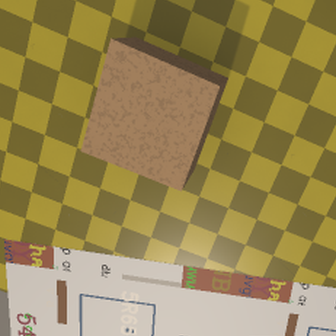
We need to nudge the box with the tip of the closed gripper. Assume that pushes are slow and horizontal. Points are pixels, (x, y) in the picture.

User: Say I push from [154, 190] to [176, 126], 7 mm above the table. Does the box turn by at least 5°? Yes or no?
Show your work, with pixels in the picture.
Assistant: In the picture, it goes mostly up.
The center of mass is at [158, 112]. Projected to the push's height, it's at [164, 108].
The push's line passes right of the center of mass.
Pushing up, right of the center of mass, turns it counterclockwise.
Answer: Yes
